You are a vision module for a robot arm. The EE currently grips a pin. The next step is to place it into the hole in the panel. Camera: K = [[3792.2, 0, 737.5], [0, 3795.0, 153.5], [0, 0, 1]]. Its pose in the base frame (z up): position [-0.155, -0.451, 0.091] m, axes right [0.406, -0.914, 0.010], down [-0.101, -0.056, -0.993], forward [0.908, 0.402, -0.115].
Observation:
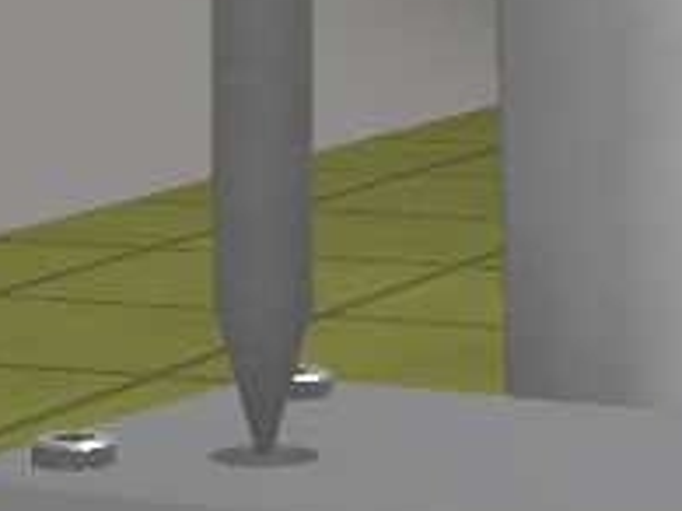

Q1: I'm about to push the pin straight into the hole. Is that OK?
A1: Yes. It's lined up and straight, so slide it straight in.
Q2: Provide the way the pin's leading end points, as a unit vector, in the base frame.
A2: [0.00, 0.00, -1.00]
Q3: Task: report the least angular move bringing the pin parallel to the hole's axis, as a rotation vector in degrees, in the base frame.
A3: [0, 0, 0]
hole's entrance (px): (264, 455)
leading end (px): (264, 453)
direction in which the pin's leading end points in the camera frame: [-0.01, 0.99, 0.12]
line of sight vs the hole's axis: 78.9°
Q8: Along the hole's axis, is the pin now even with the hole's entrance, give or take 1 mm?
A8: yes
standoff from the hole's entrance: 0.1 mm
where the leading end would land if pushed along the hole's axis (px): (264, 455)
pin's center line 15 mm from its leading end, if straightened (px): (263, 190)
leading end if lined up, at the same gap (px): (264, 453)
